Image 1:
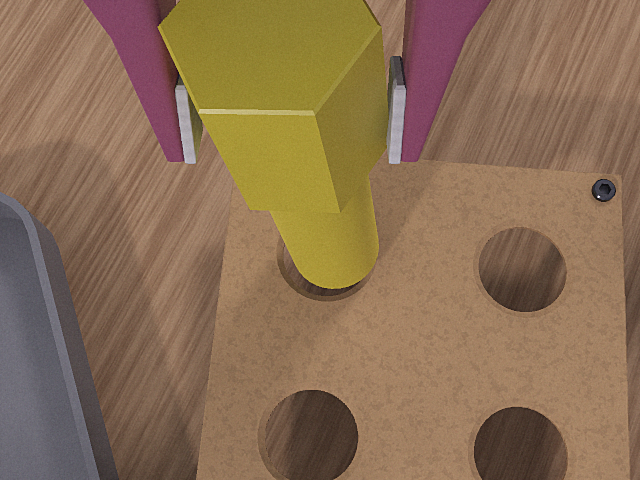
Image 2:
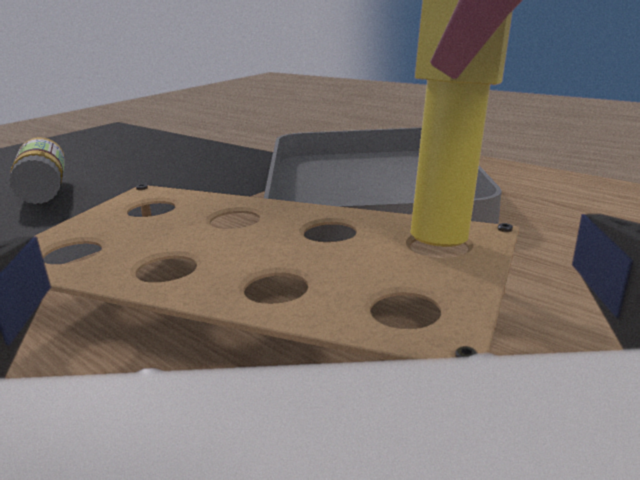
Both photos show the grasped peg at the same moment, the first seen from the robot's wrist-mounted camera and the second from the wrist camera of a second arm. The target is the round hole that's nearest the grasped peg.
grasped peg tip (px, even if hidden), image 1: (335, 249)
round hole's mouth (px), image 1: (326, 252)
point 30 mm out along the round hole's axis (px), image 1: (327, 217)
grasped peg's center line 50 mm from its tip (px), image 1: (310, 168)
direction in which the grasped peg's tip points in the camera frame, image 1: [0.12, 0.34, 0.93]
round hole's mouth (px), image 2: (439, 243)
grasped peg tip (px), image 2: (438, 238)
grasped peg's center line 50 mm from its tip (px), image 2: (454, 113)
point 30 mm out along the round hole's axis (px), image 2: (442, 173)
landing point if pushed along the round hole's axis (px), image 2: (438, 245)
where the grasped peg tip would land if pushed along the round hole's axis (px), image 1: (335, 252)

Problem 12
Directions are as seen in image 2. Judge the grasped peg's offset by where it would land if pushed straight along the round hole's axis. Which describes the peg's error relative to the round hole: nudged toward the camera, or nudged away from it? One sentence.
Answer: It's nudged toward the camera.

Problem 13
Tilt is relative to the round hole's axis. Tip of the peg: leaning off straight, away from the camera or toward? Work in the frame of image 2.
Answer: Toward

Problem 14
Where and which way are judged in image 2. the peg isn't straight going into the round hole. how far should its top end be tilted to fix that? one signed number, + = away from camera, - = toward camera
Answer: -7°

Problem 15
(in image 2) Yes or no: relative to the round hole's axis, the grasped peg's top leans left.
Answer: no

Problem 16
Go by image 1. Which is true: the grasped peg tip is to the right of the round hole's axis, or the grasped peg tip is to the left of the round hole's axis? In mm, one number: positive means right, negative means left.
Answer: 2.4

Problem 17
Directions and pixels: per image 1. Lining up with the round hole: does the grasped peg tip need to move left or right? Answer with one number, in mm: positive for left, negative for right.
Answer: 2.4
